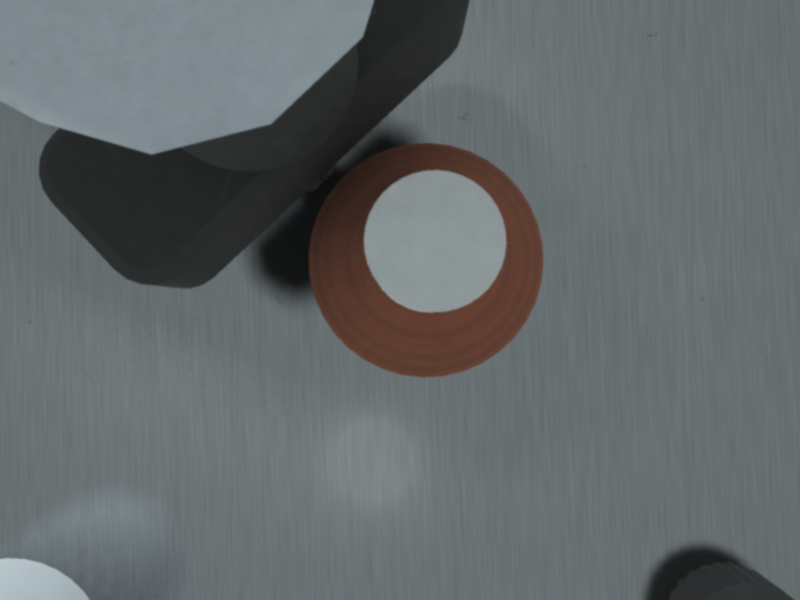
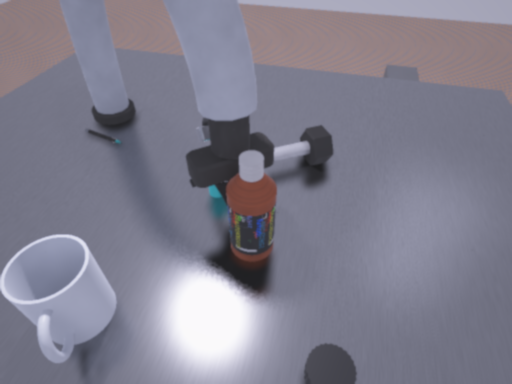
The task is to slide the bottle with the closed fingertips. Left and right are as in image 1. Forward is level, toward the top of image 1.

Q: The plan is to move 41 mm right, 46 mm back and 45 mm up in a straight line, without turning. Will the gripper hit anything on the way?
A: Yes.
